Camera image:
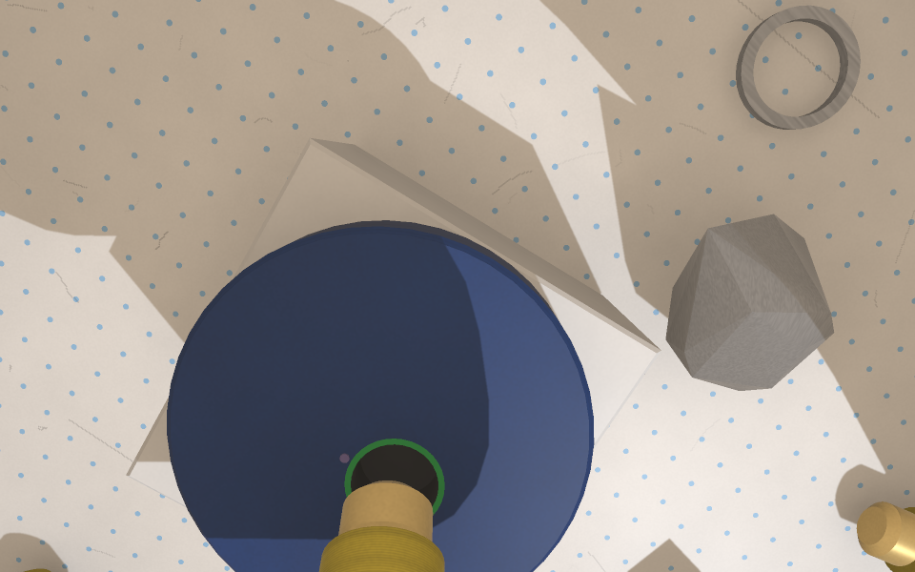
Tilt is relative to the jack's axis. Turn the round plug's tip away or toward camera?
away
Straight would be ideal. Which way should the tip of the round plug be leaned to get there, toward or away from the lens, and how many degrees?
Away from the lens, 25°
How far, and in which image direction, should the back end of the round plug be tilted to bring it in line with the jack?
5° to the left
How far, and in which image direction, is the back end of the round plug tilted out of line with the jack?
5° to the right
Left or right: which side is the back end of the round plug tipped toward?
Right
